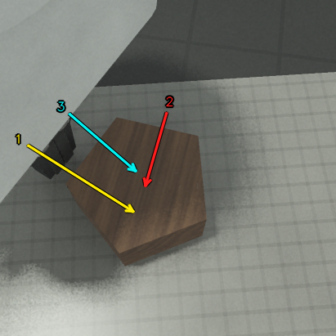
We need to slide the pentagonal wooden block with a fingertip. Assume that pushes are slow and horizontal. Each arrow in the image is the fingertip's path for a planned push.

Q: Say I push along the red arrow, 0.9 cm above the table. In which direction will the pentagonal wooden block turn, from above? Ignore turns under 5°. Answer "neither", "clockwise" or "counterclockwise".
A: neither
